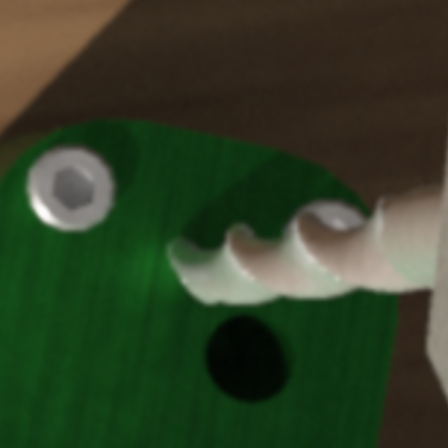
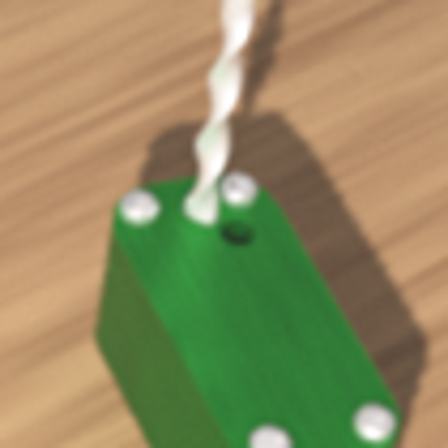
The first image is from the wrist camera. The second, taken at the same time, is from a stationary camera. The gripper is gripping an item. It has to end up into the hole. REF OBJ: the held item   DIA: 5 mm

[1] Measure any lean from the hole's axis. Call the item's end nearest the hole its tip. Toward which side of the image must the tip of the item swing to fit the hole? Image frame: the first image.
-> Right
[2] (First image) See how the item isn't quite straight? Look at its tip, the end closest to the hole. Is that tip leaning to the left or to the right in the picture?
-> Left
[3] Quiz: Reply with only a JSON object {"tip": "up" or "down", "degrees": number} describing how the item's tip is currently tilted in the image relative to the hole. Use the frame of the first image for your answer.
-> {"tip": "down", "degrees": 4}
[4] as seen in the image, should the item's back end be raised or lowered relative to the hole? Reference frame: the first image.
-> it should be lowered.
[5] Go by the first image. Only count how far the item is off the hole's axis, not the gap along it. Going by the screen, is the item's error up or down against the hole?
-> The error is up on the screen.
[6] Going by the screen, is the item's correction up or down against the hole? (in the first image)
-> The correction is down on the screen.
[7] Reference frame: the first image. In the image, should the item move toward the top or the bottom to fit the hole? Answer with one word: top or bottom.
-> bottom
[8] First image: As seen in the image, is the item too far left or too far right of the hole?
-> Too far left
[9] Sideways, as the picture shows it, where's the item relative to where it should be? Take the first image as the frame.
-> Too far left
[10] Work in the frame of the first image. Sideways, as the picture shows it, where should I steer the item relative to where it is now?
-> Further right
